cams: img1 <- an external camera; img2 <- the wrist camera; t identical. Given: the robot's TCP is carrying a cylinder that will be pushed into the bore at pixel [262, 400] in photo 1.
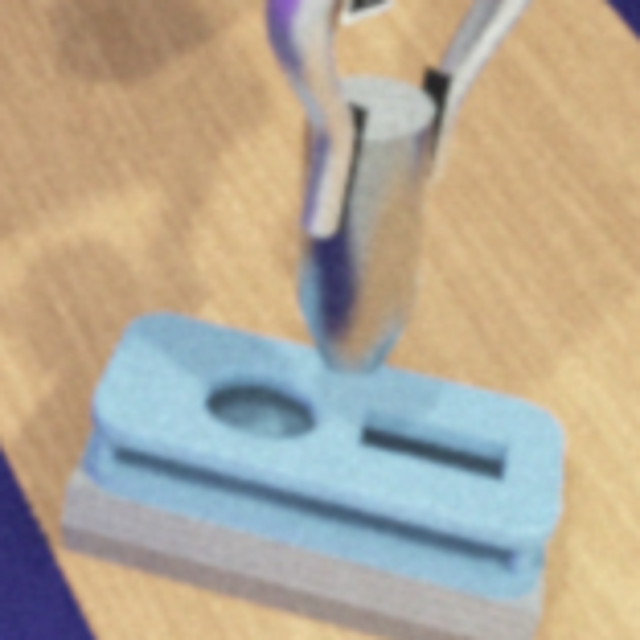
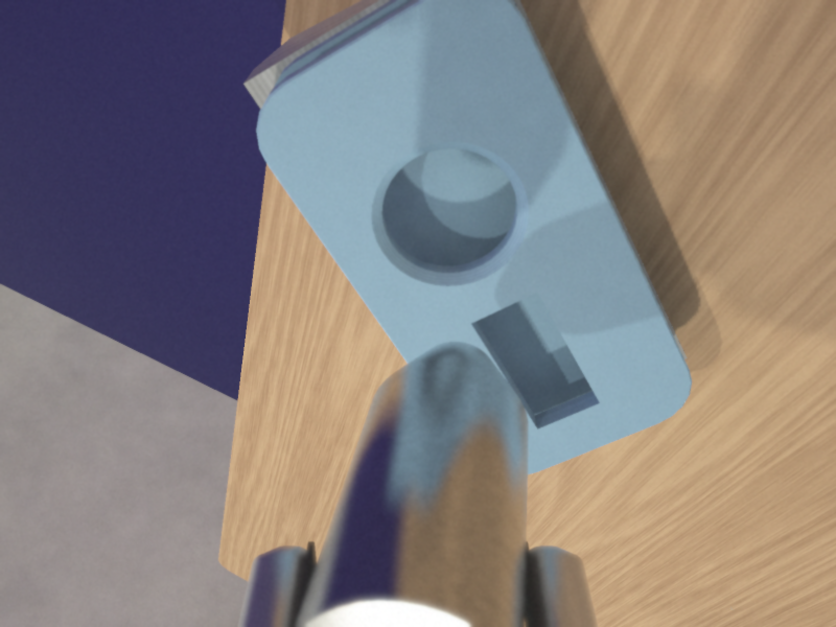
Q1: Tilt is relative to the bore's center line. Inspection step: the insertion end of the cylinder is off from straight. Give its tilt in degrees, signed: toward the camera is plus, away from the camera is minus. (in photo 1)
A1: -5°
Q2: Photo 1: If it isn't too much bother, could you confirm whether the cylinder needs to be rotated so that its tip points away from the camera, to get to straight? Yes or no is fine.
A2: No
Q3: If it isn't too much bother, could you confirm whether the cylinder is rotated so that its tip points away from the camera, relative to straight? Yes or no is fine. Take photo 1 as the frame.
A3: Yes
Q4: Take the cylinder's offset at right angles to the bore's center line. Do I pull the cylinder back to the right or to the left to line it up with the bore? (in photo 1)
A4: left
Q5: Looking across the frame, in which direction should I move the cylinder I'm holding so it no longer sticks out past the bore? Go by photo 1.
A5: To the left.
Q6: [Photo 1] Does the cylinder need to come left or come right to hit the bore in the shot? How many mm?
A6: Left, 17.9 mm
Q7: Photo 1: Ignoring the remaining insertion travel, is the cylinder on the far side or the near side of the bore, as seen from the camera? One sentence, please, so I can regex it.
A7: It is on the near side.
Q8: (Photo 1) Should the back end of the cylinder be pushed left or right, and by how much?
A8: Right, 7°
